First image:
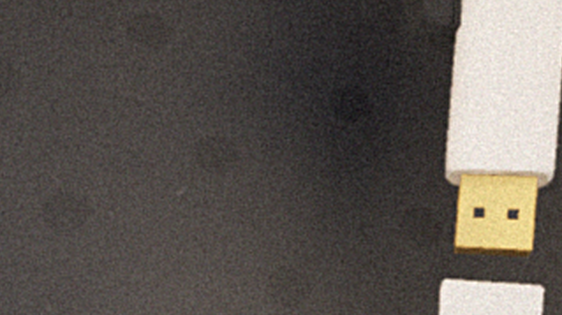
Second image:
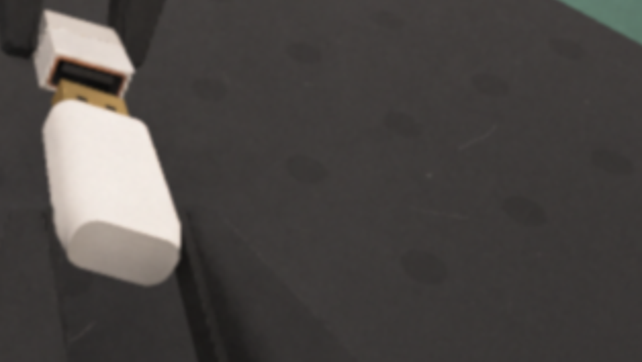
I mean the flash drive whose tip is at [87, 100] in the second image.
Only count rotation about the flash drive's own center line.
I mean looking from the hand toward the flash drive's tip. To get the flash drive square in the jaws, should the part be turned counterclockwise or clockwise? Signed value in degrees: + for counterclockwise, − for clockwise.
18
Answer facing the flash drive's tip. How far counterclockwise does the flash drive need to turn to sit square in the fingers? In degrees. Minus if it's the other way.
-18
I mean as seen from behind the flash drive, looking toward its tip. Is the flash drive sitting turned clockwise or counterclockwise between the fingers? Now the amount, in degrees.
clockwise, 18°
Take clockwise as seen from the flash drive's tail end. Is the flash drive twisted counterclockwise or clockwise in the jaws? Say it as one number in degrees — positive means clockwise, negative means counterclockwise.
18
